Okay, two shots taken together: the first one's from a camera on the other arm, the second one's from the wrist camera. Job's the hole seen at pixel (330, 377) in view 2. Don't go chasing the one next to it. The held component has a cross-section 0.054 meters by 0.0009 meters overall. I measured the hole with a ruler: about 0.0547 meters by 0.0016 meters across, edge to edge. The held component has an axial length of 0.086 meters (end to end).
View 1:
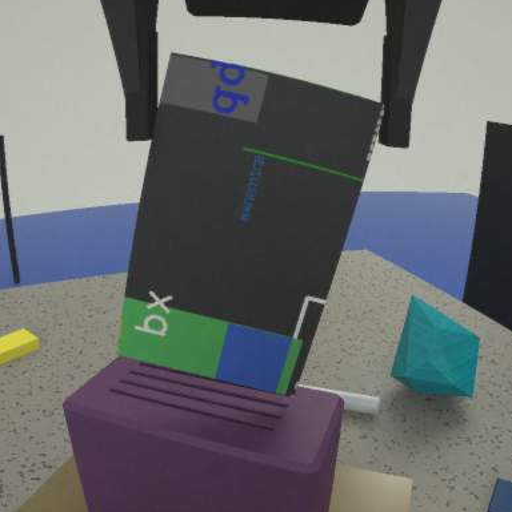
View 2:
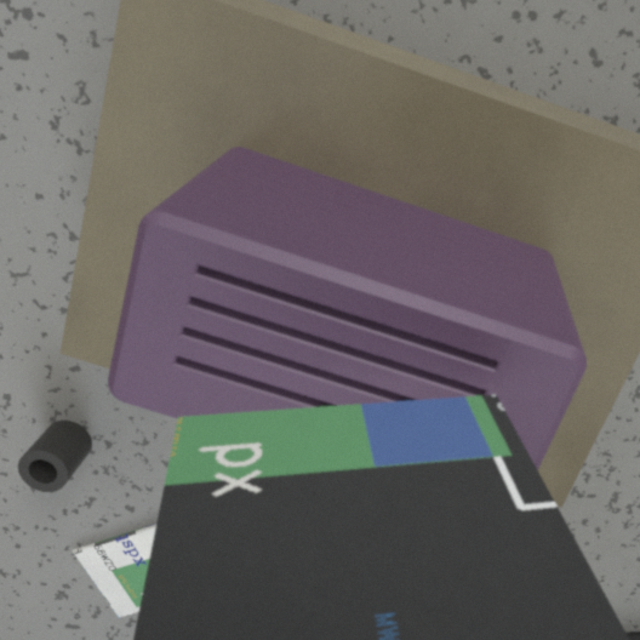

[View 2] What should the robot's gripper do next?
Tilt the held component's rear end 12 degrees to the left and 4 degrees away from the viewer, pivoting on its tip. Turn it 17 degrees clockwise, as seen from its rear end. Move the held component 3.6 mm to the left. Then push it straight in.
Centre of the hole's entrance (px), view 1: (194, 397)
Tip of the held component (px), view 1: (204, 376)
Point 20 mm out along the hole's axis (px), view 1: (192, 339)
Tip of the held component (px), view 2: (343, 407)
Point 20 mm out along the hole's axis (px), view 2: (310, 439)
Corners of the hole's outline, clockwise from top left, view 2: (187, 328), (470, 417), (467, 424), (185, 336)
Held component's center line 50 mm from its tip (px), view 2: (382, 632)
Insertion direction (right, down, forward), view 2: [0.04, -0.38, 0.92]
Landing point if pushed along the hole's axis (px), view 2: (349, 382)
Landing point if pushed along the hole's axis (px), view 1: (205, 399)
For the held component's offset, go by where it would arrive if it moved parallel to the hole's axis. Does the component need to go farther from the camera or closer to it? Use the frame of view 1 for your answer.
Farther from the camera, by 1.5 mm.
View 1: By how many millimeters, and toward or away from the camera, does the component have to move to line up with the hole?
1.5 mm away from the camera.
